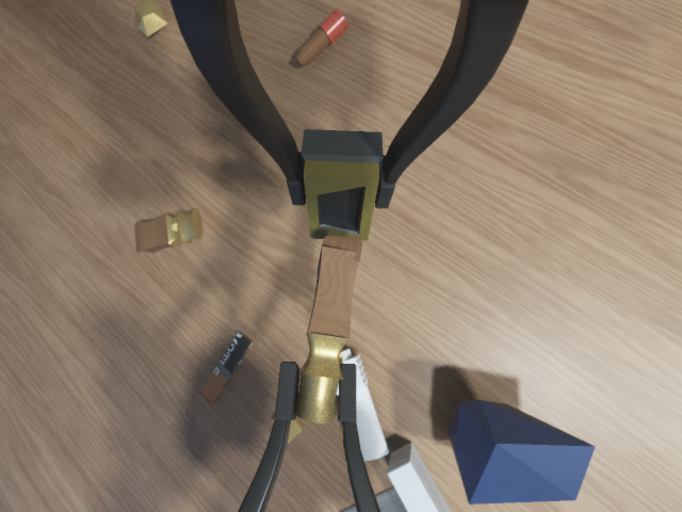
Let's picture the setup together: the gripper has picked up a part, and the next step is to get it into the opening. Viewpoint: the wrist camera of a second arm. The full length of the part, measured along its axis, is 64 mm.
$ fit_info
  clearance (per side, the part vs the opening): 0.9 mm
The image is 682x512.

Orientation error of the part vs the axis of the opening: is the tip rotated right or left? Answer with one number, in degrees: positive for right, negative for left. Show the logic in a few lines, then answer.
Tip at x=339, y=245
50 mm back along its center line: x=320, y=372
If it were straight, that would be at x=335, y=372
The difference has a component of 15.3 px left
At about 2.83 px/mm, that's 15.3 / 2.83 = 5.4 mm
Its rear end leans asin(5.4 / 50) = 6° that way, so its tip points right
So: 6

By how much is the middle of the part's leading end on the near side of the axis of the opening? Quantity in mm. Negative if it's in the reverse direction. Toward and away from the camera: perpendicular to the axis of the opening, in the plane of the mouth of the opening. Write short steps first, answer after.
Tip at x=339, y=245, opening at x=340, y=212
Gap along the axis ≈ 12.7 mm
Pushed straight in, it lands at x=340, y=219
Its miss has a component of 7.2 px to the far side
Scale that way ≈ 1.38 px/mm
Offset = 7.2 / 1.38 = 5.2 mm
So: -5.2

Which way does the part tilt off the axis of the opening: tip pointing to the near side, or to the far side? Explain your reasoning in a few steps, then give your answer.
If it were straight, the part would be seen about 60° from end-on
It's seen about 71° from end-on
Its rear end leans 71 - 60 = 11° to the far side, so its tip points to the near side
So: Near side

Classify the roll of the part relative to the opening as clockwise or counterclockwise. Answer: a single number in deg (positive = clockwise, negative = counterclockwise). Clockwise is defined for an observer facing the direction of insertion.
7

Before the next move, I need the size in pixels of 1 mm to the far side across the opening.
1.4
